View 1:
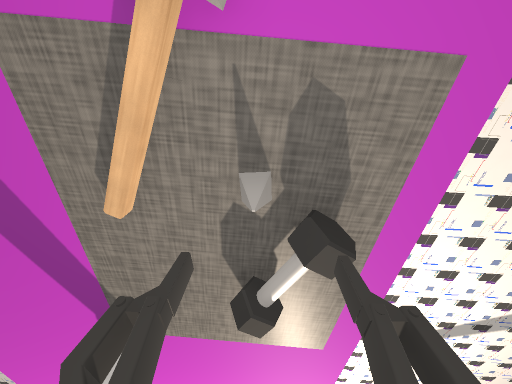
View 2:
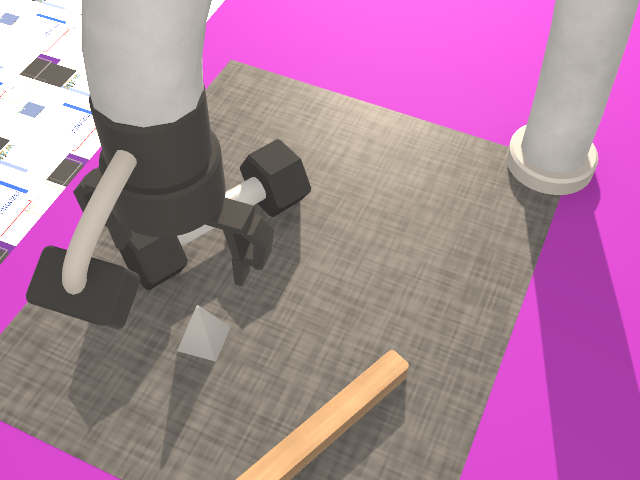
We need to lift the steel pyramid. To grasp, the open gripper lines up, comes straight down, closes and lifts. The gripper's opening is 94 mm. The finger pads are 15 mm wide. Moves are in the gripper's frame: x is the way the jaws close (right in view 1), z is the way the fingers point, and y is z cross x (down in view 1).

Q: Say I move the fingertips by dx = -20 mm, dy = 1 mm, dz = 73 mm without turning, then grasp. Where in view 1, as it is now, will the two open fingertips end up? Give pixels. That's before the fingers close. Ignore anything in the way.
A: (197, 204) and (289, 206)

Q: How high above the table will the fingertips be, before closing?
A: 31 mm

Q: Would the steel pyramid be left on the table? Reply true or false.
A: false

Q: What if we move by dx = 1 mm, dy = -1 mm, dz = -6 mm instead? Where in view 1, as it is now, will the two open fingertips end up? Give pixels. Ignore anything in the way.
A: (189, 267) and (340, 271)

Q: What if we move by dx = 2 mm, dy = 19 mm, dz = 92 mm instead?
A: (224, 210) and (306, 211)

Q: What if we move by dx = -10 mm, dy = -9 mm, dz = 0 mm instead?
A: (174, 250) and (322, 253)

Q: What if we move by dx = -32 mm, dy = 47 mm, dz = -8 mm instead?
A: (156, 313) and (282, 318)
